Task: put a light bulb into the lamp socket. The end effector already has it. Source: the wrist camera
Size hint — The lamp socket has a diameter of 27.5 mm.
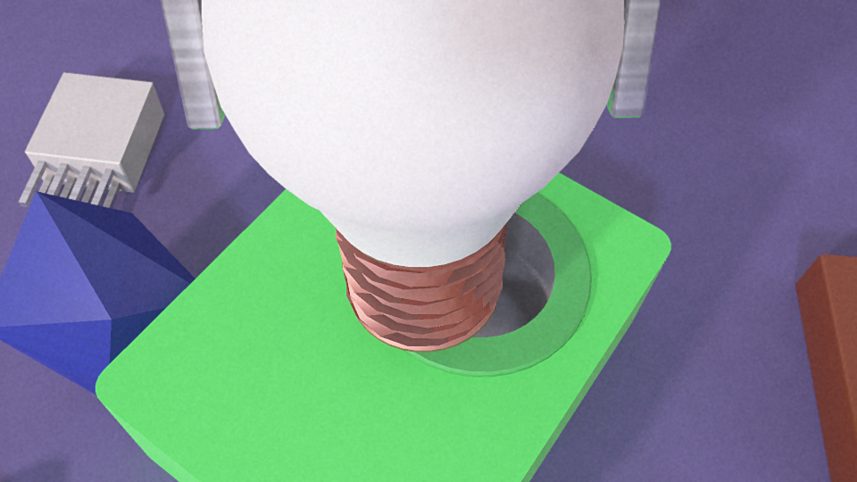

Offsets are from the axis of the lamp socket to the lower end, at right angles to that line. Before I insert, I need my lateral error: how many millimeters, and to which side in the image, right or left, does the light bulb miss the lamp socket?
8.7 mm, left
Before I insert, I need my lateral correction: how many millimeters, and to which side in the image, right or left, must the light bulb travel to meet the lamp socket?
8.7 mm, right
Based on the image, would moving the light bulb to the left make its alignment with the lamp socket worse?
Yes
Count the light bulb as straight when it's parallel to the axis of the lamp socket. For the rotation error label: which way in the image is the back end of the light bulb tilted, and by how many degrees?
Left, 3°
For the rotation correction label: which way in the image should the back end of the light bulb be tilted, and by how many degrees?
Right, 3°
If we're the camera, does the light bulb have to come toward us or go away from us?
away from us
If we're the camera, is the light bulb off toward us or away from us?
toward us
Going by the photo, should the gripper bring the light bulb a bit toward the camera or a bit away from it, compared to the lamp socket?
A bit away from the camera, 7.9 mm.
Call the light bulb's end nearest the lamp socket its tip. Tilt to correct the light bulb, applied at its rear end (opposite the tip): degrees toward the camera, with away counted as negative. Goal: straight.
3°
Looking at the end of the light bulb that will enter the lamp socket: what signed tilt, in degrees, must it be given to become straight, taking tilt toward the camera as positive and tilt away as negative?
-3°
